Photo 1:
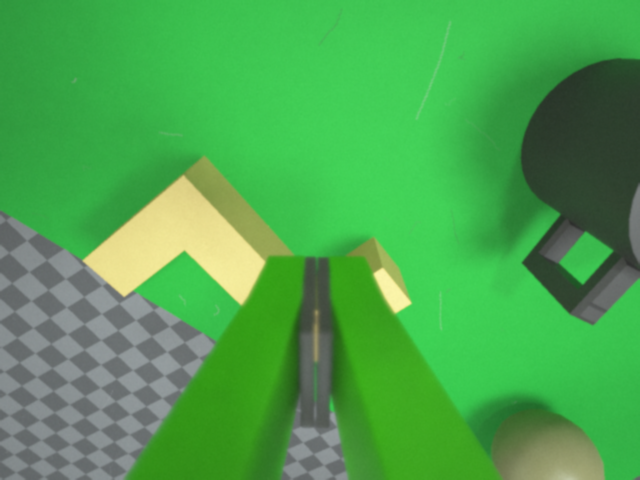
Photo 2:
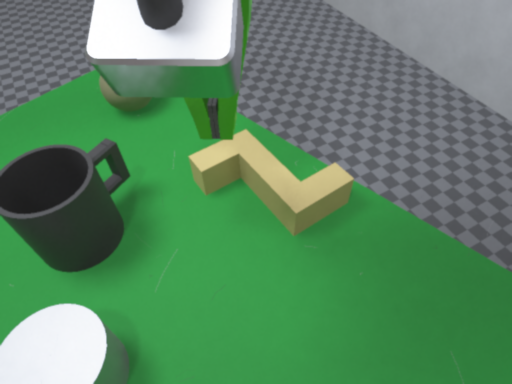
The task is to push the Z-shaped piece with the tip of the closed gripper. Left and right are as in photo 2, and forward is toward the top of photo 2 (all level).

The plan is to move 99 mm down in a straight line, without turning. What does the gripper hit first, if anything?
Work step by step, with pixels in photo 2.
Path of the gripper's tip: [218, 128] to [230, 219]
Height above the table: 117 mm to 18 mm
Nothing is in the way.
Answer: Nothing
